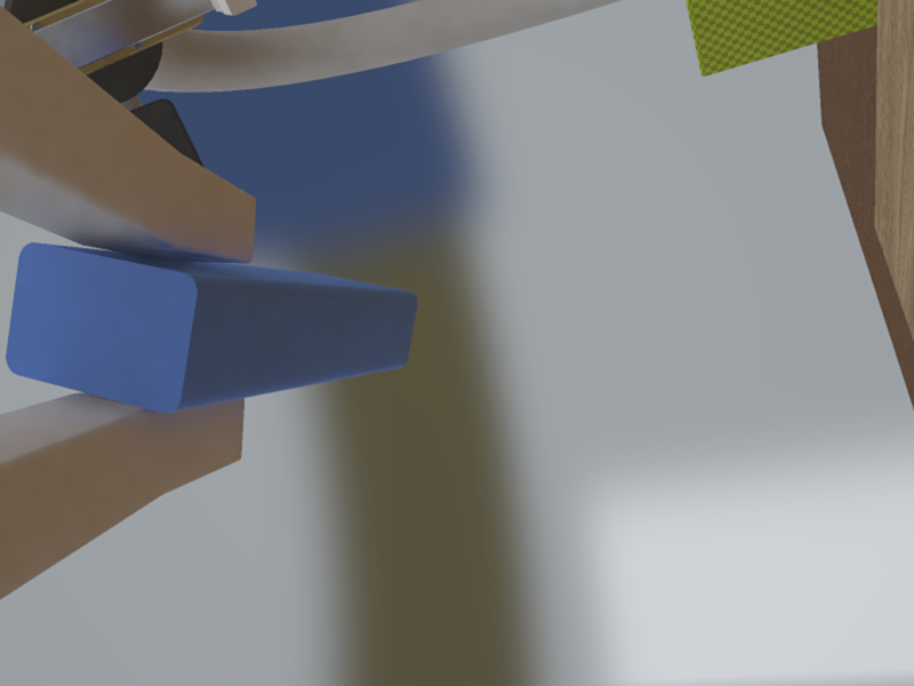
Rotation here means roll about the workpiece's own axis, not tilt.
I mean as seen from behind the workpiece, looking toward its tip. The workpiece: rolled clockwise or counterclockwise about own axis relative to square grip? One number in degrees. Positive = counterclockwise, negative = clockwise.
-8
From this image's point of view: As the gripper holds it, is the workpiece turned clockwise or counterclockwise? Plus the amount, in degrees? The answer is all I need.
clockwise, 8°
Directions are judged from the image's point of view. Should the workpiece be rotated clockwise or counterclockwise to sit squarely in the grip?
counterclockwise
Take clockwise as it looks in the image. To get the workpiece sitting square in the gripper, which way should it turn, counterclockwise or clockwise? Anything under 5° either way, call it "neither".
counterclockwise
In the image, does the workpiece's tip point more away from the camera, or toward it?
away
